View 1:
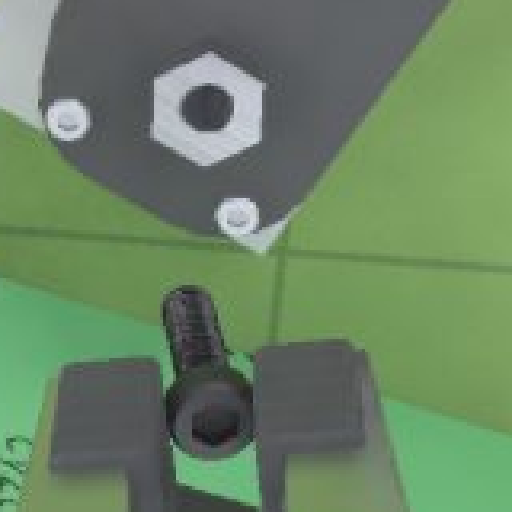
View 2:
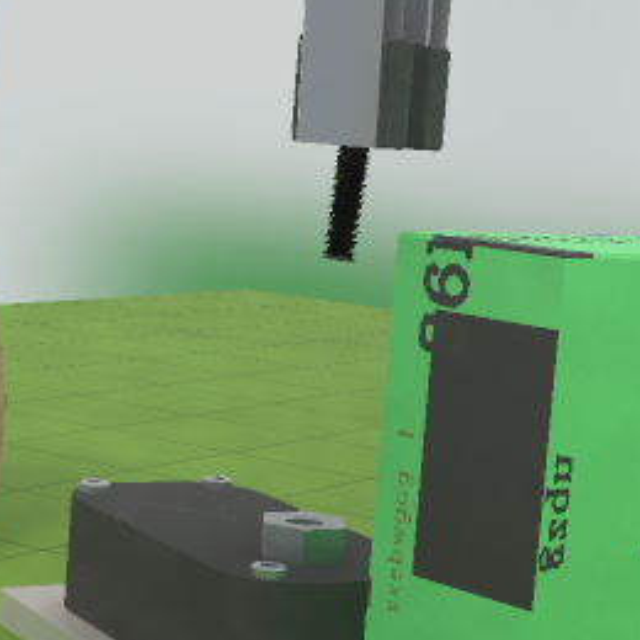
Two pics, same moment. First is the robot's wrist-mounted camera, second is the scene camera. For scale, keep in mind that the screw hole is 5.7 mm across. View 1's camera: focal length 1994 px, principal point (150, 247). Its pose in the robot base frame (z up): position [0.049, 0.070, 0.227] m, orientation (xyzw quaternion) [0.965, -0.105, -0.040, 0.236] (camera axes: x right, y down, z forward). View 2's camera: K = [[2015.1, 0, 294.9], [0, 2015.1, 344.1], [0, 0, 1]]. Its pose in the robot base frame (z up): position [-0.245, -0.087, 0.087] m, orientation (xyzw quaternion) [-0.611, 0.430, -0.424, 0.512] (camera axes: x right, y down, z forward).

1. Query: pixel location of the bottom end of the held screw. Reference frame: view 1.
(187, 306)

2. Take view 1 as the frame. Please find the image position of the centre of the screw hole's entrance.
(207, 110)

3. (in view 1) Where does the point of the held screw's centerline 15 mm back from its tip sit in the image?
(207, 393)

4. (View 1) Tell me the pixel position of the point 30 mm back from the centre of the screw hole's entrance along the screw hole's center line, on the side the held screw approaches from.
(206, 238)

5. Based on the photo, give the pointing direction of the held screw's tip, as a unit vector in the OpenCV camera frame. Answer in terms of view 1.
[-0.10, -0.46, 0.88]

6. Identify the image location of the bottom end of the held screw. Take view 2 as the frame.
(338, 259)

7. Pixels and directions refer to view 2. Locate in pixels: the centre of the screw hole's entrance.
(304, 520)

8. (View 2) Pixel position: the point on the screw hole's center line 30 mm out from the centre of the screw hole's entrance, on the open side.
(320, 313)

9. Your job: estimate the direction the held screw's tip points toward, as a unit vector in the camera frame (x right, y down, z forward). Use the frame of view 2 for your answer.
[-0.14, 0.99, 0.01]

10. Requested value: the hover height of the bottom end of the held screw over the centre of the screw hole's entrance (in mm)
38.0 mm

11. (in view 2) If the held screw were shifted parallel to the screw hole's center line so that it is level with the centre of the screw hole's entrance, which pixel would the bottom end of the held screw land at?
(317, 525)

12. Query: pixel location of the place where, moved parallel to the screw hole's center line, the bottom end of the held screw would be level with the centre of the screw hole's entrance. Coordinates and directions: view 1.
(191, 135)

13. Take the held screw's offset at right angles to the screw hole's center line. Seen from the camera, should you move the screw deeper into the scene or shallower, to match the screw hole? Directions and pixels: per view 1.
Shallower

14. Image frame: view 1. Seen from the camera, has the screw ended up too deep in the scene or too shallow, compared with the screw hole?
Too deep

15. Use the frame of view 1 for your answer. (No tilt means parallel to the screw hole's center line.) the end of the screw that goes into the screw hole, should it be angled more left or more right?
right

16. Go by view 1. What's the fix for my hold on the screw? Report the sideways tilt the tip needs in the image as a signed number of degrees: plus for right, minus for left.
7.2°

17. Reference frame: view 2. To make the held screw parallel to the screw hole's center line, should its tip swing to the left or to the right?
right

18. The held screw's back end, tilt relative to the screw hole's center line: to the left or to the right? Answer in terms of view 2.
right
